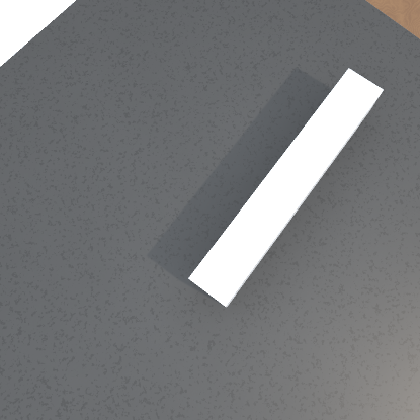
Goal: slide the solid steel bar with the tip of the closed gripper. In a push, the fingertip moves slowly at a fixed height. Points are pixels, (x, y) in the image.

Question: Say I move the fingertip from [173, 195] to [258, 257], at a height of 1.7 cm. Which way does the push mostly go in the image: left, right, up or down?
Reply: right

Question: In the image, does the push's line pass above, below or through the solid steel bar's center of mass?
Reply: Below it

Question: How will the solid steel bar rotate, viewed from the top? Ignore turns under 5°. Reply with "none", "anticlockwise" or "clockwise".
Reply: anticlockwise
